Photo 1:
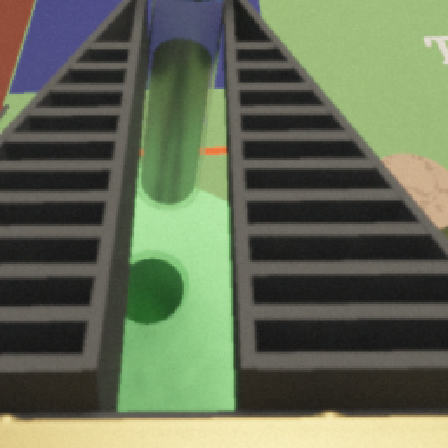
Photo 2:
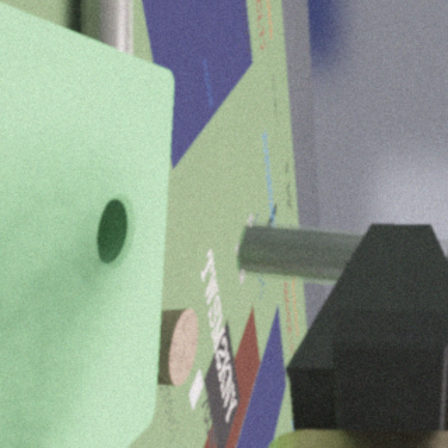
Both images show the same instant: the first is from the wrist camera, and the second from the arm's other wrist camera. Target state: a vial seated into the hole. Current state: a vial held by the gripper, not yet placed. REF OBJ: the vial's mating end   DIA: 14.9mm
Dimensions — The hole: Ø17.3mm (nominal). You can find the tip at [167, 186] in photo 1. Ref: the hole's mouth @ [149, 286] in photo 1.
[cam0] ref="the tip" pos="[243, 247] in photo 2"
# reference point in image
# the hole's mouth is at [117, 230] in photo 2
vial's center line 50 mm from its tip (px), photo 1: [188, 7]
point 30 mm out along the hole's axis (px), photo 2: [228, 232]
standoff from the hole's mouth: 33.5 mm
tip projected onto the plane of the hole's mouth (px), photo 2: [120, 246]
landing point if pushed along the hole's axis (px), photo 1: [170, 285]
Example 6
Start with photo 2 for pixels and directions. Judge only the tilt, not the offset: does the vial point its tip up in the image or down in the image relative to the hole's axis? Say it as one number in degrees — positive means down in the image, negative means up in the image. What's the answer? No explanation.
-5
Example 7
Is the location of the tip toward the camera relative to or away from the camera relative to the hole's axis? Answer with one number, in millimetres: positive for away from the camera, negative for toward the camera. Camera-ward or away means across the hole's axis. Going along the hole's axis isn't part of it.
3.0
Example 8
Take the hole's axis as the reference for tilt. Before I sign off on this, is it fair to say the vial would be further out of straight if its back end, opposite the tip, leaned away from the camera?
Yes
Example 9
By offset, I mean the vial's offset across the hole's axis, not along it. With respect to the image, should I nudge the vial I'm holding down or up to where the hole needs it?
up
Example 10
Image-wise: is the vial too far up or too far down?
Too far down
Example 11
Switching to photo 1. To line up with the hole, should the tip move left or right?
left
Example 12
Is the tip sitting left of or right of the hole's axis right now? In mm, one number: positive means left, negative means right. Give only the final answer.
-5.1
